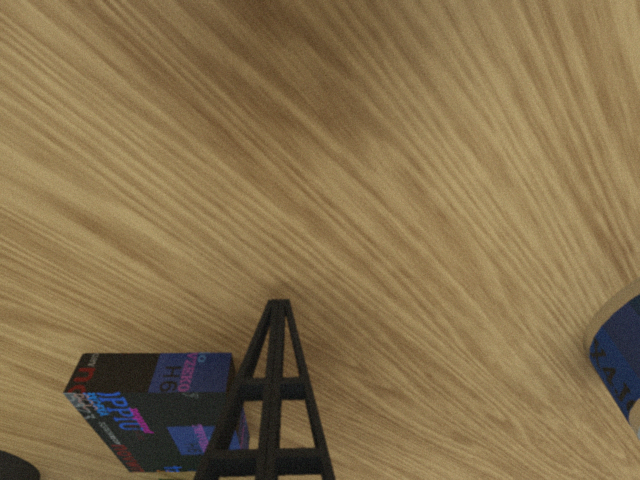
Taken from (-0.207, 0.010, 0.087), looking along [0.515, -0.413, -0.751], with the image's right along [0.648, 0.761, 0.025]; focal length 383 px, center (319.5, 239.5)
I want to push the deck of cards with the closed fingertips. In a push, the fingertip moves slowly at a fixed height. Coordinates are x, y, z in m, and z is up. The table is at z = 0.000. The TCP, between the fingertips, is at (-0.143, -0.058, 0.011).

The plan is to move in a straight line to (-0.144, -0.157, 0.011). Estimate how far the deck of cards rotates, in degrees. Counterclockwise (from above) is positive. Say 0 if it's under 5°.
27

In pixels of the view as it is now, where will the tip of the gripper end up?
(105, 405)

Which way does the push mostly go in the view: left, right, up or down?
left

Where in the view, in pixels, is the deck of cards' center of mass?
(174, 419)

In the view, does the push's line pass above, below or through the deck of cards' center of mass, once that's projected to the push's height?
Above it
